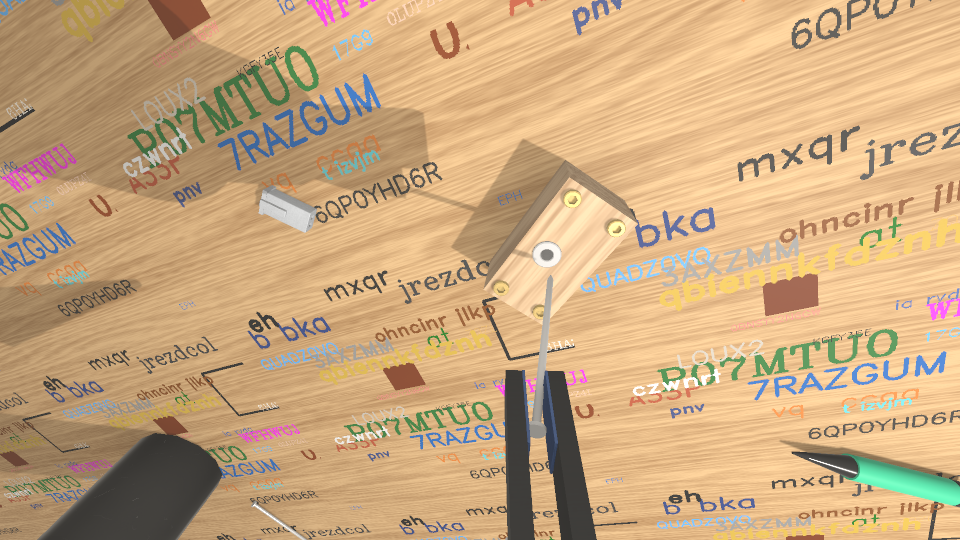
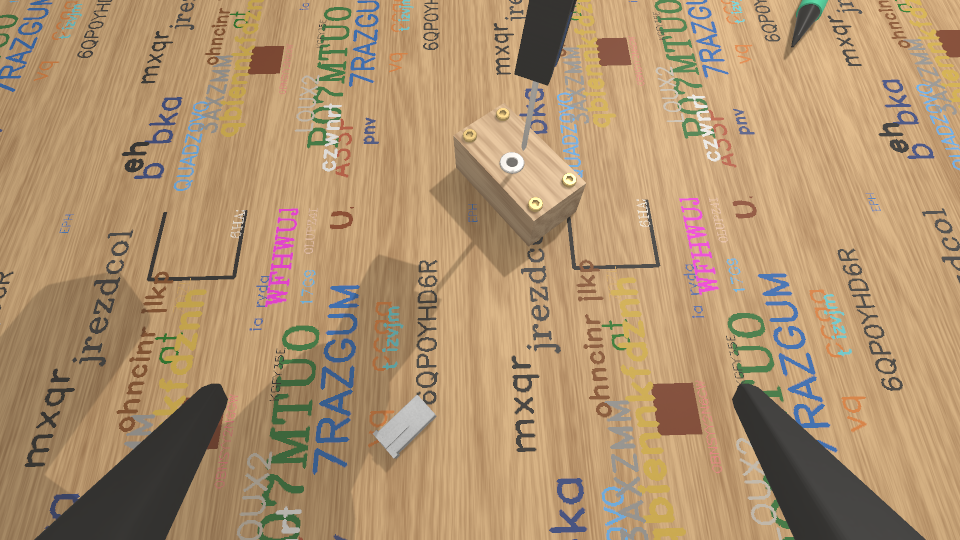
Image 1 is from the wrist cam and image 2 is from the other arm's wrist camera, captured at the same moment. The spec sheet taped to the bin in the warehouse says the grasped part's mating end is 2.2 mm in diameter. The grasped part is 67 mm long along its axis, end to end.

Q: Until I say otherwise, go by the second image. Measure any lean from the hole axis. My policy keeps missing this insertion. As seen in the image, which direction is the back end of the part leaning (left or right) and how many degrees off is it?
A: Right, 2 degrees

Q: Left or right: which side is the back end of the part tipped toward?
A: Right

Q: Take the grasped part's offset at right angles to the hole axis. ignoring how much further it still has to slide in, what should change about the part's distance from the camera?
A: make it closer

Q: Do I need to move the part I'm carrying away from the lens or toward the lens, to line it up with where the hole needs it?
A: I need to move it toward the lens.

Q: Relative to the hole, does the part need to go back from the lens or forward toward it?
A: Forward toward the lens, 0.7 mm.

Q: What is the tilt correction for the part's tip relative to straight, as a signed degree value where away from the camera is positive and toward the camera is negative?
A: -5°

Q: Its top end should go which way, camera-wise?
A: Away from the camera.

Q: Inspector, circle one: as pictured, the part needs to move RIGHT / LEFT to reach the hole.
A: Left

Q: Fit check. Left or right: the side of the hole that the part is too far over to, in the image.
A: Right

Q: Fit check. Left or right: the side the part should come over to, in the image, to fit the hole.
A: Left
